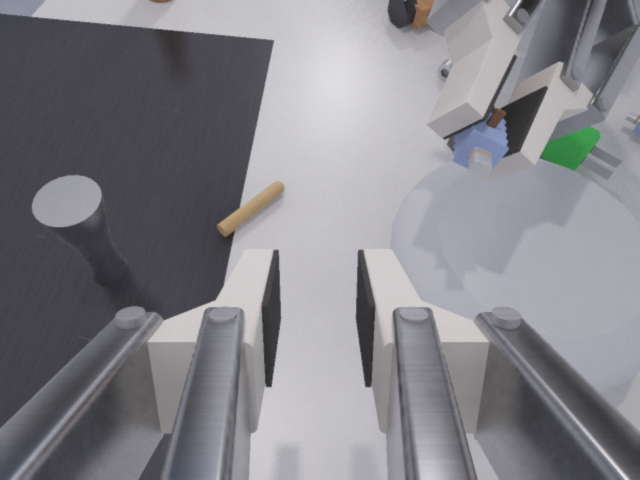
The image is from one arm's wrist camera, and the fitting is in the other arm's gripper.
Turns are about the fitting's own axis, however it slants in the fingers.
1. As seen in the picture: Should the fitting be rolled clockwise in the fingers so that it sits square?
yes
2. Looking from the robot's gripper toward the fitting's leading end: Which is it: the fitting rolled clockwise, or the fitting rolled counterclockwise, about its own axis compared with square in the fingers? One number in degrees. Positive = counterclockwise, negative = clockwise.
-17
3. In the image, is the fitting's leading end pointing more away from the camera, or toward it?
toward
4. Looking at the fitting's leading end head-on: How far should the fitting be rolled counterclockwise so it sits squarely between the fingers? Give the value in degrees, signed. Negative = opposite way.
-17
